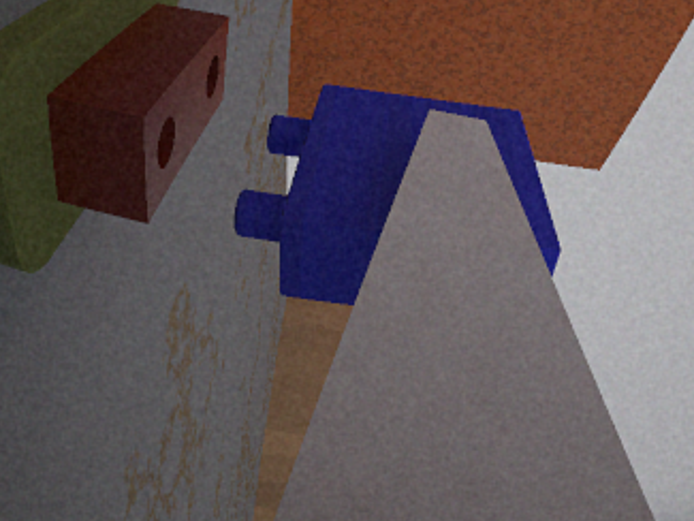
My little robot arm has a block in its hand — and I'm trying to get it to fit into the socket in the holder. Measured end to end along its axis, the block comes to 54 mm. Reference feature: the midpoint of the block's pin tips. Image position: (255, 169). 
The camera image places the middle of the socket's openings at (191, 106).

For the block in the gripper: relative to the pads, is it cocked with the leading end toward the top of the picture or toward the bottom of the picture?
Down
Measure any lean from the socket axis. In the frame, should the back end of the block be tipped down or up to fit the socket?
down
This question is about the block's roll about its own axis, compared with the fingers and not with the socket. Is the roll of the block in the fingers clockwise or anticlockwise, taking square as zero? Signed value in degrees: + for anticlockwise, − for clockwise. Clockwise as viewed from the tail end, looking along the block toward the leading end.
0.0
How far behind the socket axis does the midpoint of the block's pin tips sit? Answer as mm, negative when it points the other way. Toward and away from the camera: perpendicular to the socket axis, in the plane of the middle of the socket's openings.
3.4
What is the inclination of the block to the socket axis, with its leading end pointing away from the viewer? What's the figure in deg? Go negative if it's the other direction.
1.1
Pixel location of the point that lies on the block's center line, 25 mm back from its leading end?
(382, 187)
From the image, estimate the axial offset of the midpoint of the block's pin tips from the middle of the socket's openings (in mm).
14.2 mm
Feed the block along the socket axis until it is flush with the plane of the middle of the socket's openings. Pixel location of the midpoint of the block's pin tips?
(187, 155)
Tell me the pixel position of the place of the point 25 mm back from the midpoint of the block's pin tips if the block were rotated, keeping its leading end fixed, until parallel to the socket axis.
(381, 191)
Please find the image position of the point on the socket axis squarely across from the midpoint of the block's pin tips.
(261, 120)
